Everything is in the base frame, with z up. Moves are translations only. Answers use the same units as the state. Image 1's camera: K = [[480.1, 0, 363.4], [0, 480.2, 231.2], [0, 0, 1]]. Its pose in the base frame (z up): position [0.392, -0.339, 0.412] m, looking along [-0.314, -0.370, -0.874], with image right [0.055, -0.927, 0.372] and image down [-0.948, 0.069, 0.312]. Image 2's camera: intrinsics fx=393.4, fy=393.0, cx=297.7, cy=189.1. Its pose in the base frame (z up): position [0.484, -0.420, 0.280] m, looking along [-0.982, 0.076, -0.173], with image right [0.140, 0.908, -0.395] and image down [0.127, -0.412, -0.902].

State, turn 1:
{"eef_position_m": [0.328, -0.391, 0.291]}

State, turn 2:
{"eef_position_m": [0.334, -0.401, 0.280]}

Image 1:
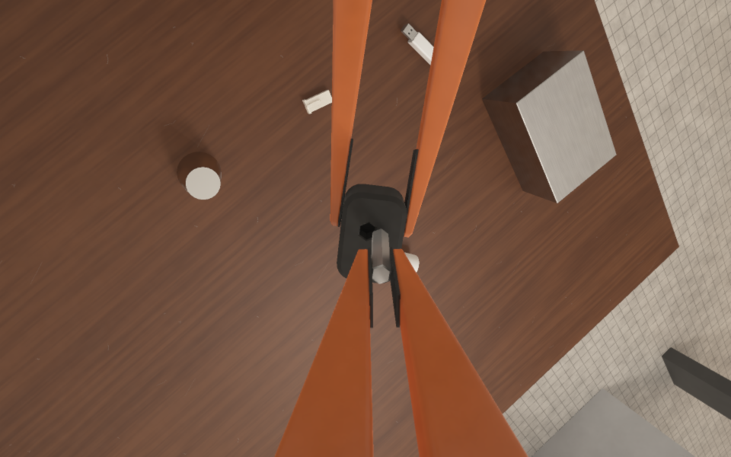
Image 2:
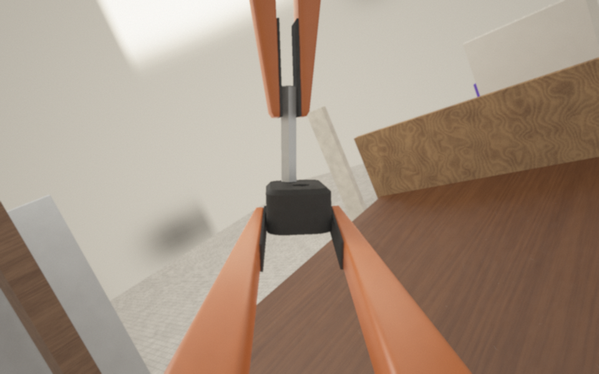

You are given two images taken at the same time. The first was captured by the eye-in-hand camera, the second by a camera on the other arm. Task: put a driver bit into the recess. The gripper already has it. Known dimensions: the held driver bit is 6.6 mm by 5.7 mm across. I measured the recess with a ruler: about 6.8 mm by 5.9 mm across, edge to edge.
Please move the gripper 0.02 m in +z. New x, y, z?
[0.334, -0.401, 0.300]
